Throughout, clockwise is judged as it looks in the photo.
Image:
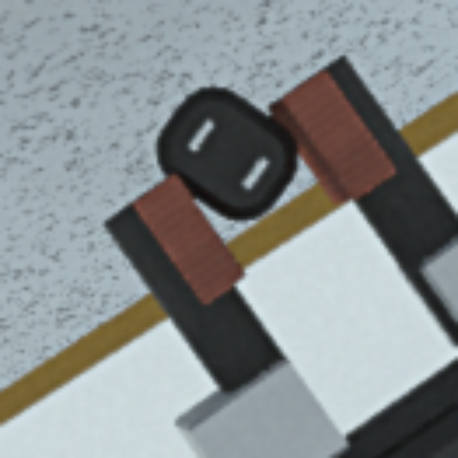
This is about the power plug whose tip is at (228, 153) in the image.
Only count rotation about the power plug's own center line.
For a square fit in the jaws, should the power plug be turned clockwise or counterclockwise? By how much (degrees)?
19° clockwise

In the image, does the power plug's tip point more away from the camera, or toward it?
toward
